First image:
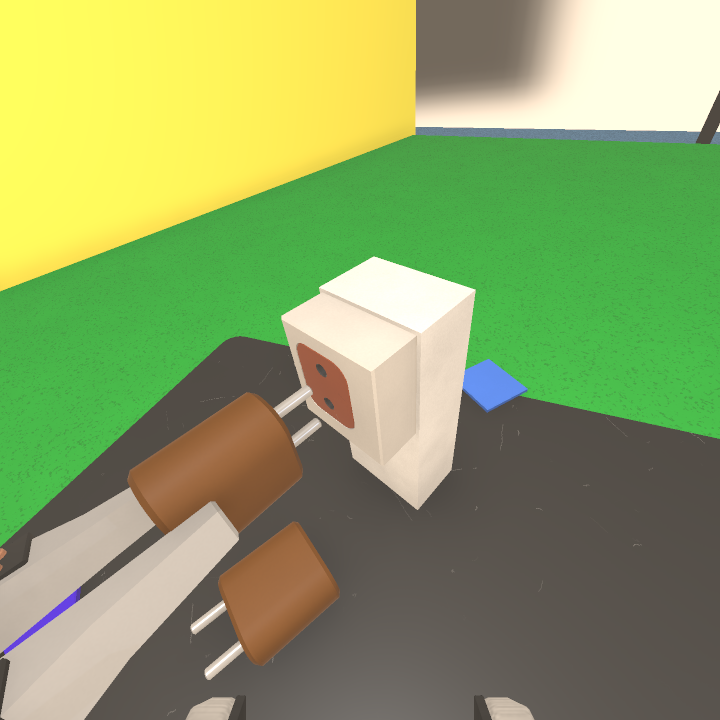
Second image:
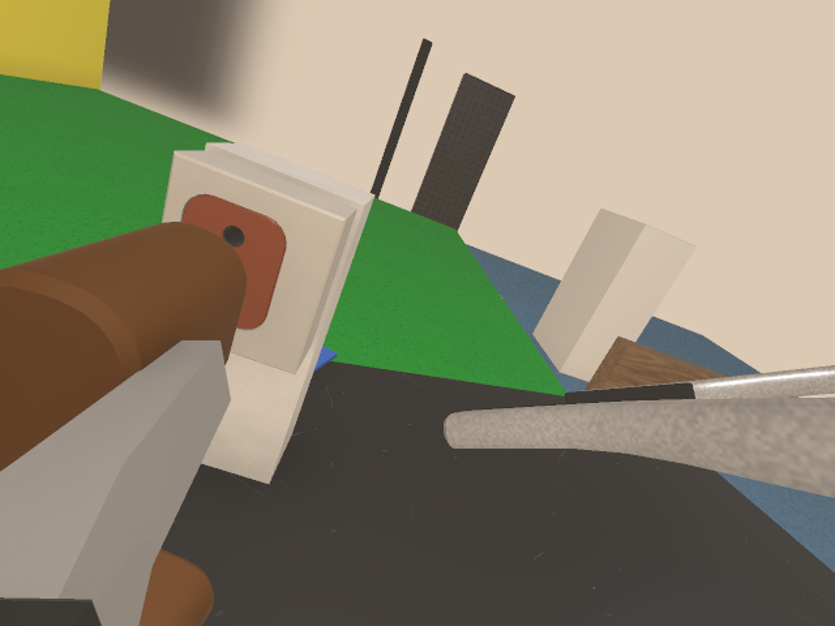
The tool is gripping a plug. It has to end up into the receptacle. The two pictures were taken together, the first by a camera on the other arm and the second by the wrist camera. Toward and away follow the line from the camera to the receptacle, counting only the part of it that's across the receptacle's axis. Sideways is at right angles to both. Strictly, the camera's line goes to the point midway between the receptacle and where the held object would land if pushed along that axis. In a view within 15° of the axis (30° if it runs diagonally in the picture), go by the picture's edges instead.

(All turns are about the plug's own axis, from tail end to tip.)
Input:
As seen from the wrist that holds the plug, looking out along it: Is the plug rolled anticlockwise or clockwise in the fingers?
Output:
Clockwise
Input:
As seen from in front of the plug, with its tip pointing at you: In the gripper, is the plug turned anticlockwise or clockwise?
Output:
Anticlockwise
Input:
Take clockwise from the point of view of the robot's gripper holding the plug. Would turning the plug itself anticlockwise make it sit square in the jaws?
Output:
Yes
